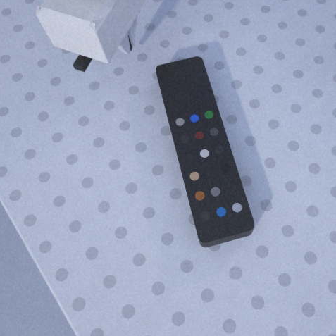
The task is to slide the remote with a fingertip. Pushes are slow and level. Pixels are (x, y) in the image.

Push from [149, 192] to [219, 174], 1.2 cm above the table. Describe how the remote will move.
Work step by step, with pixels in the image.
In the image, it goes mostly right.
The center of mass is at [201, 144].
The push's line passes below the center of mass.
Pushing right, below the center of mass, turns it counterclockwise.
Answer: It slides, and turns counterclockwise by about 20° (seen from above).
